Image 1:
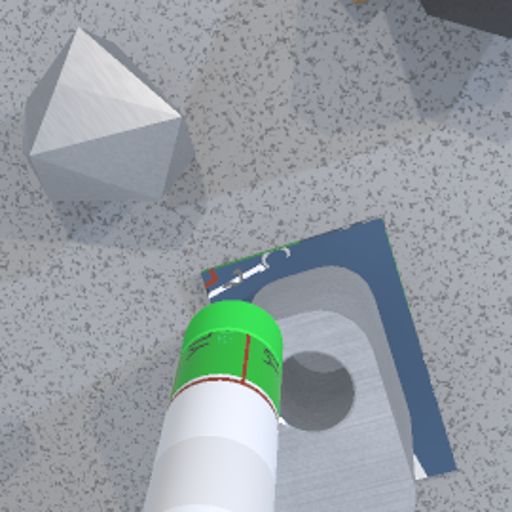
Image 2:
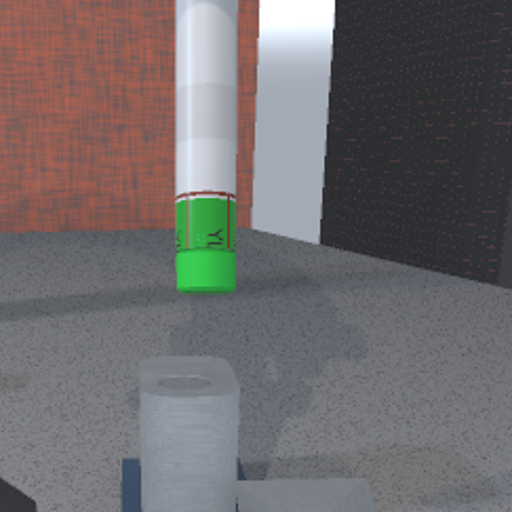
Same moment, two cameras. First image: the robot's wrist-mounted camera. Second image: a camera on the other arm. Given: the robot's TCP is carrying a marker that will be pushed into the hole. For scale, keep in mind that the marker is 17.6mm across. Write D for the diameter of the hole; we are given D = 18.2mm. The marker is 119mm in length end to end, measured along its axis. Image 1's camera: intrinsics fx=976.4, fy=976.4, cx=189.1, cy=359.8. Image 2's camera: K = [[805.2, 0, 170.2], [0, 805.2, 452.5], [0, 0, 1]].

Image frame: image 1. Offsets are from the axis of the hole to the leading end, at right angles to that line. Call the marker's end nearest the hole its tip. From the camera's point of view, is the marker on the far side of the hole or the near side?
The near side
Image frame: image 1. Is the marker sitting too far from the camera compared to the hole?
No
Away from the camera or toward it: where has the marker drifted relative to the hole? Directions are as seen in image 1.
Toward it
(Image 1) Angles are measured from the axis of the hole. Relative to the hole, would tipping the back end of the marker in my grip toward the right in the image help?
No
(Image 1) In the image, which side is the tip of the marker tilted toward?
Left
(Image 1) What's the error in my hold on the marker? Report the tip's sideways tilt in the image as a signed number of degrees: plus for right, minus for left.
-7°
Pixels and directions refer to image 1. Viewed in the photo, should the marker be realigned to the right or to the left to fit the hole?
Right
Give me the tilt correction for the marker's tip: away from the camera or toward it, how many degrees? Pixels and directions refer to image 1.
Away from the camera, 11°
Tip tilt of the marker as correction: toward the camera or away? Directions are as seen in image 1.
As correction, the tip should be tilted 11° away from the camera.
